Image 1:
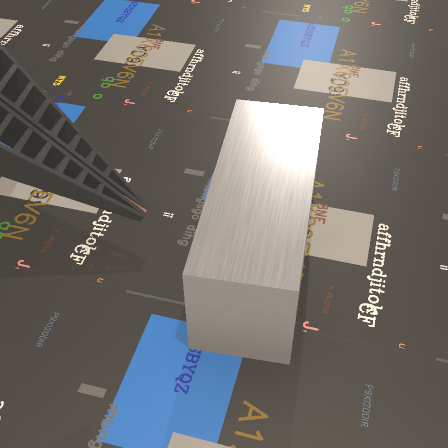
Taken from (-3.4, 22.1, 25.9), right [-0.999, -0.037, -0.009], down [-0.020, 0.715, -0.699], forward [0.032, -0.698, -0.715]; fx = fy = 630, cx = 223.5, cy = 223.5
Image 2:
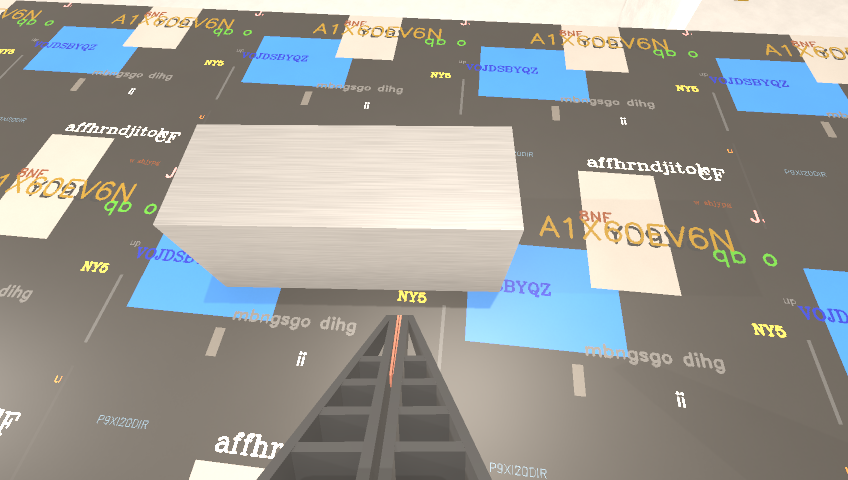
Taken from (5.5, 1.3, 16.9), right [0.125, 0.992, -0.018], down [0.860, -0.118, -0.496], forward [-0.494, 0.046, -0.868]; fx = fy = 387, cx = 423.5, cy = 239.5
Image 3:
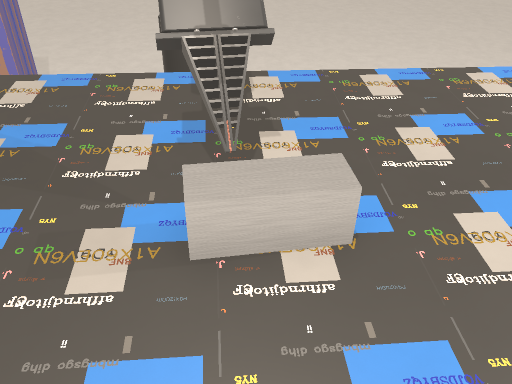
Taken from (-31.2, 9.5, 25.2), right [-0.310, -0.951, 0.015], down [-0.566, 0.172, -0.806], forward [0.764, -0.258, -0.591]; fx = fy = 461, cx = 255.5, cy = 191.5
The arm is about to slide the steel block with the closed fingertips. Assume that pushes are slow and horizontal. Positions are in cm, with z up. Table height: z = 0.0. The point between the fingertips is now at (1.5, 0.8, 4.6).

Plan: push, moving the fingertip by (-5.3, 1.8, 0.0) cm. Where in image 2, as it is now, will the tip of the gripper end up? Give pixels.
(431, 185)

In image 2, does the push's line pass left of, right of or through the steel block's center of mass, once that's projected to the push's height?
Right of it

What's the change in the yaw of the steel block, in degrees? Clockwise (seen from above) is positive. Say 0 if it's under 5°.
-20

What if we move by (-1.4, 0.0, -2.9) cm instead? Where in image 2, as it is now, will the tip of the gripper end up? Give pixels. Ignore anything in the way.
(401, 310)

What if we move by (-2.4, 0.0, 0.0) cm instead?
(393, 256)

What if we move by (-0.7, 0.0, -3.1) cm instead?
(403, 327)

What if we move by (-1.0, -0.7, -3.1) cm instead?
(386, 323)

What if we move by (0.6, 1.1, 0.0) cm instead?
(437, 333)

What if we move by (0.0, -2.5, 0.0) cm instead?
(321, 330)
